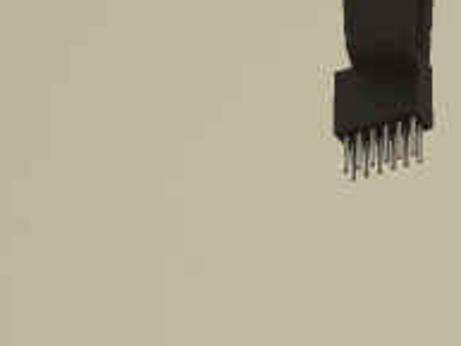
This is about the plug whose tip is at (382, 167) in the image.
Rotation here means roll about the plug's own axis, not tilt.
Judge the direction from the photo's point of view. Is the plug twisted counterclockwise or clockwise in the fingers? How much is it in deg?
18° counterclockwise
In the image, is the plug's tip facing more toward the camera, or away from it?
toward
